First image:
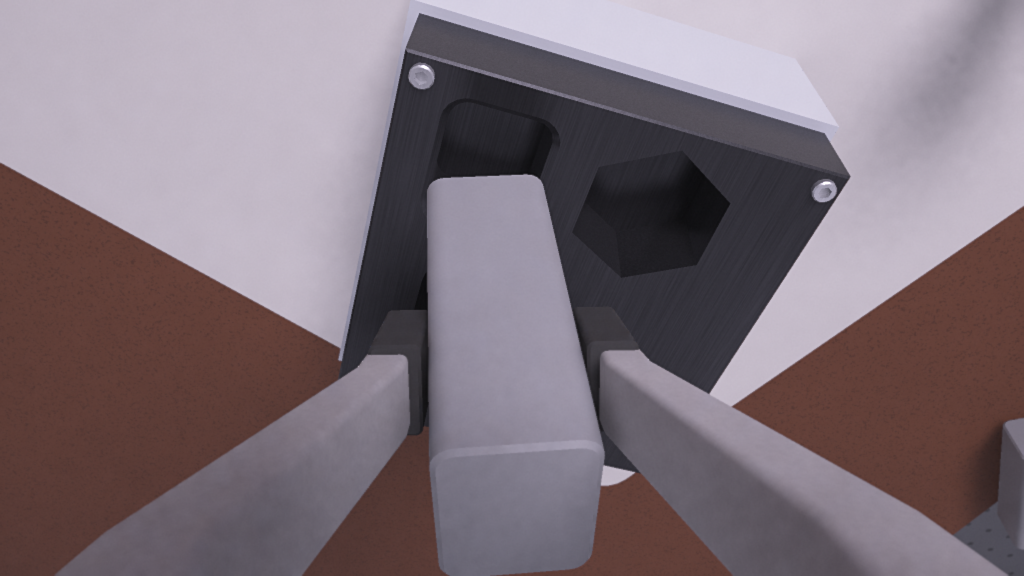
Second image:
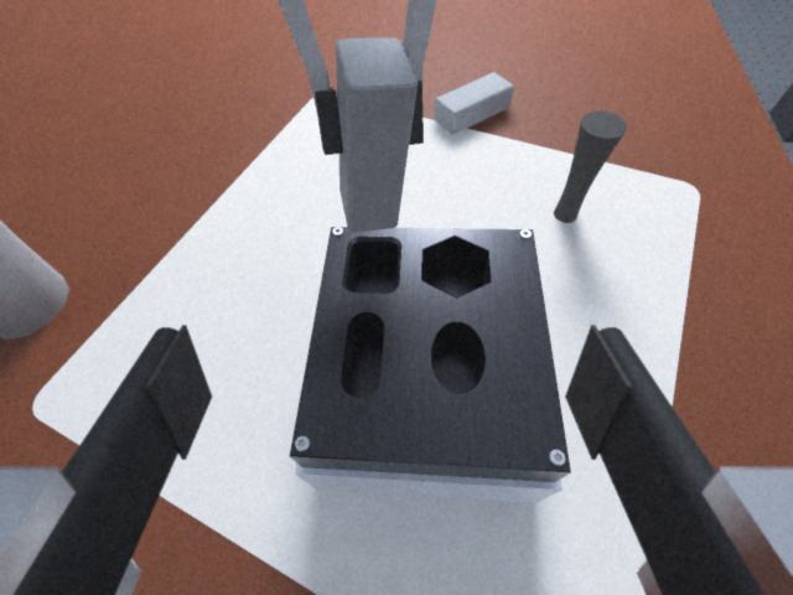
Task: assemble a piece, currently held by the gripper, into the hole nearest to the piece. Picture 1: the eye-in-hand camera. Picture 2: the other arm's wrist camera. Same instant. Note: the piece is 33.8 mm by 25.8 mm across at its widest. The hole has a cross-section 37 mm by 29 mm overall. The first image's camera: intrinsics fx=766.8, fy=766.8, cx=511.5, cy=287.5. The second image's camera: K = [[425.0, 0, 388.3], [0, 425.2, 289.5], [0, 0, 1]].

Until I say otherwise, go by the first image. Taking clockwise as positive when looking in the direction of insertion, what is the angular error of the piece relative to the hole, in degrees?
-16°
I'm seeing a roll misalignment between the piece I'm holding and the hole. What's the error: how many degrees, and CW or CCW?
16° CCW
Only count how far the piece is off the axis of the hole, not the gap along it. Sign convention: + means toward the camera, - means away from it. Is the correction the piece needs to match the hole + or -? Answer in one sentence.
The correction is -.
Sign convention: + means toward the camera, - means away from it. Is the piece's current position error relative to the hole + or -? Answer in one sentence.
The error is +.
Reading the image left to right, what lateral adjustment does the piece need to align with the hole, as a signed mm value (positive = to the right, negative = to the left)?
-1.5 mm
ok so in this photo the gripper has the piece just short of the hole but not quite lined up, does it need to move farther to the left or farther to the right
farther to the left
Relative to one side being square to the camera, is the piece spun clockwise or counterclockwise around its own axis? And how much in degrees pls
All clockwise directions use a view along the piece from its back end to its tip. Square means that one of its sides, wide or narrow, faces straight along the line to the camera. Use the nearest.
4° clockwise
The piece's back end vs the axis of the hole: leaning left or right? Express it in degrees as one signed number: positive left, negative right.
-8
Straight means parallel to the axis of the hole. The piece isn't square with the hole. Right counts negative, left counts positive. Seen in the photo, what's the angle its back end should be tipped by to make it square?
8°
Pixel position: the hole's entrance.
(487, 174)
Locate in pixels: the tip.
(486, 237)
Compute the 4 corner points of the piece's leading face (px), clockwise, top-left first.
(429, 179), (539, 175), (535, 288), (437, 293)
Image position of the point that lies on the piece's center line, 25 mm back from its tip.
(494, 307)
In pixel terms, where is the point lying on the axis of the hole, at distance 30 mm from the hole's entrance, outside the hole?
(479, 235)
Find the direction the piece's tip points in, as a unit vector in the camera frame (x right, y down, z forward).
[-0.09, -0.63, 0.77]
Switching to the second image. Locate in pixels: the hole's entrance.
(372, 263)
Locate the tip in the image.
(368, 206)
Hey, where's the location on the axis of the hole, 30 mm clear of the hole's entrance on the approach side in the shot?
(367, 229)
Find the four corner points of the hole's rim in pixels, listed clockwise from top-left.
(351, 238), (399, 239), (395, 290), (344, 289)
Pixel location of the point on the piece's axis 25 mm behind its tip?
(370, 168)
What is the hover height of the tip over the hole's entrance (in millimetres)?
39.9
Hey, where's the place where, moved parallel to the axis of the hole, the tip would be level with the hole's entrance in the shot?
(374, 254)
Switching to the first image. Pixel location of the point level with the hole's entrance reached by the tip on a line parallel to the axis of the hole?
(495, 154)
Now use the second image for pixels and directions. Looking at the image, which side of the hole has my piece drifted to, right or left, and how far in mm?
Right, 1.8 mm
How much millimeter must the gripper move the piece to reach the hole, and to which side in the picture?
1.8 mm to the left
